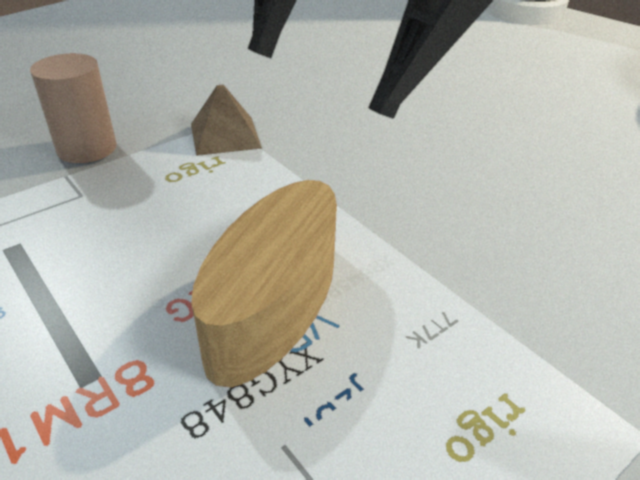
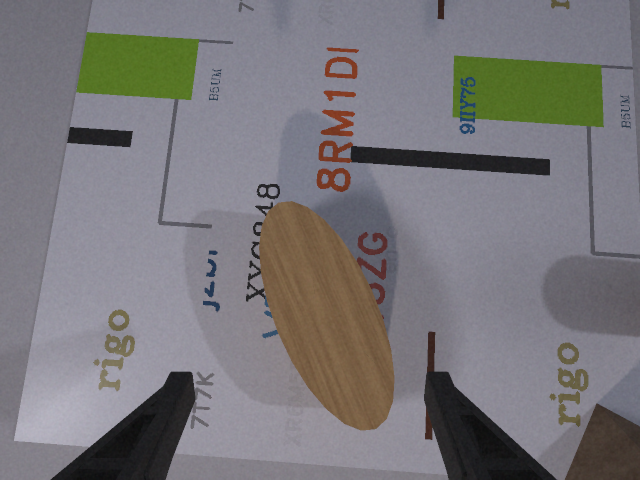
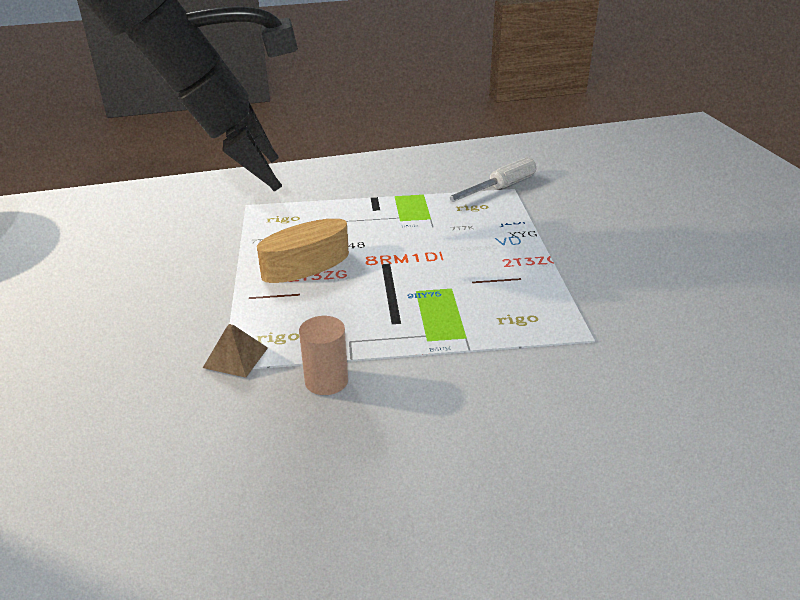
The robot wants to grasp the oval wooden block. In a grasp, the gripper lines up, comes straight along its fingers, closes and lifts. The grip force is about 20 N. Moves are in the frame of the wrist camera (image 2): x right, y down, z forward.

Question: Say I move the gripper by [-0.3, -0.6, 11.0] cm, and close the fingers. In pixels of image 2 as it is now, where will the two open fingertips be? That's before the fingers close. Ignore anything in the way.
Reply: [247, 305] and [369, 305]

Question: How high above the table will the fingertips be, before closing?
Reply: 1.0 cm

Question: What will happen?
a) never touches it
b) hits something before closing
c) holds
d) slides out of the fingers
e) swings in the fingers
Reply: b

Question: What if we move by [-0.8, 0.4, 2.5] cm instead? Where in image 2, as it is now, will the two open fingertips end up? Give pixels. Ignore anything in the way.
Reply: [192, 372] and [383, 372]

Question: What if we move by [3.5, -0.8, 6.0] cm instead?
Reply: [316, 319] and [471, 320]
